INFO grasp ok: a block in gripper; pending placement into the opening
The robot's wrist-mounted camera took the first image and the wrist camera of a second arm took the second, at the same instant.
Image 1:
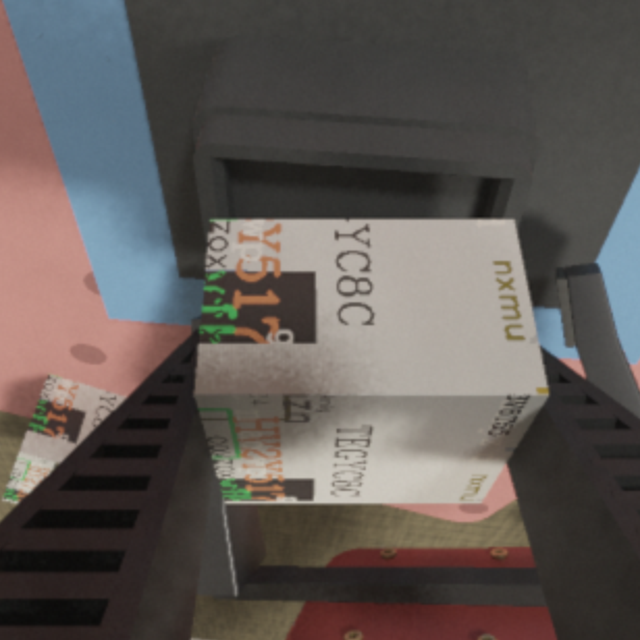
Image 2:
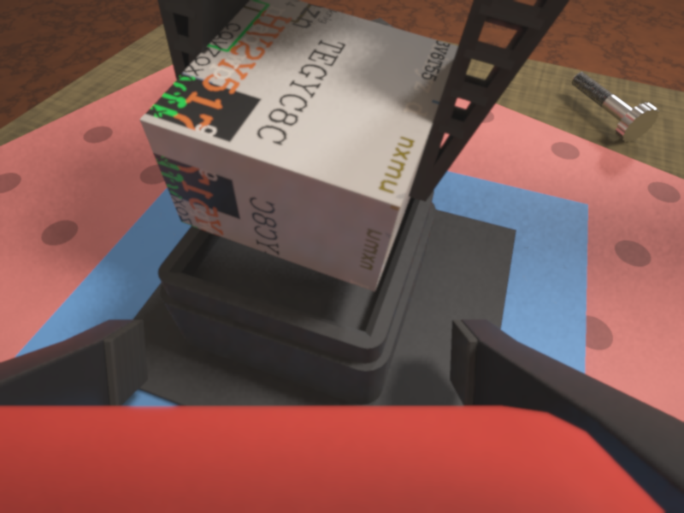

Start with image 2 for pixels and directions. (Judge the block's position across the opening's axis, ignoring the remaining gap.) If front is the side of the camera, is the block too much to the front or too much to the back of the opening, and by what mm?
Too much to the back, 4.3 mm.
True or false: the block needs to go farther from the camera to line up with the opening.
False
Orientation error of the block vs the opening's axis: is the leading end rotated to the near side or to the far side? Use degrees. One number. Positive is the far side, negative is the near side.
7.3
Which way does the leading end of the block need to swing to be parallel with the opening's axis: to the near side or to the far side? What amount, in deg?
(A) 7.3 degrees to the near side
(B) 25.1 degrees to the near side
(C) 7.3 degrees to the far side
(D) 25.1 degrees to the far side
A
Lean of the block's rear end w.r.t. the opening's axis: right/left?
right
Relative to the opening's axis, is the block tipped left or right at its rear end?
right
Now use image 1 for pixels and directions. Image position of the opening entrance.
(352, 265)
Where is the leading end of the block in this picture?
(354, 299)
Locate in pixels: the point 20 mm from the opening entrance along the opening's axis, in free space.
(346, 339)
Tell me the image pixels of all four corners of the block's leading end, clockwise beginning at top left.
(210, 218), (513, 218), (461, 359), (234, 359)
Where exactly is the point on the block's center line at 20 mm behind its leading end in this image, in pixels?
(357, 387)
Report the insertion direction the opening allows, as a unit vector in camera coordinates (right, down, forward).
[0.10, -0.76, 0.64]
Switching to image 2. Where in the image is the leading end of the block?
(315, 182)
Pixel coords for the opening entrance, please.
(307, 225)
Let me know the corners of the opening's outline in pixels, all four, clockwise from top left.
(265, 152), (417, 189), (365, 328), (178, 268)
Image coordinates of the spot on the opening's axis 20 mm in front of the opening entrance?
(303, 175)
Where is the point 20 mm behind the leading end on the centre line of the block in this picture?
(316, 128)
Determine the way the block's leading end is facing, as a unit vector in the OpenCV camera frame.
[-0.08, 0.52, 0.85]
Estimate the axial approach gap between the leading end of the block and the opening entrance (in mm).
13.4 mm
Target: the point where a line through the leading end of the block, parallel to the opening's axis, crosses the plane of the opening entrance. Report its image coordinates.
(316, 215)
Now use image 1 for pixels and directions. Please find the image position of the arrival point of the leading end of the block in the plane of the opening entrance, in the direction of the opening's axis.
(357, 250)
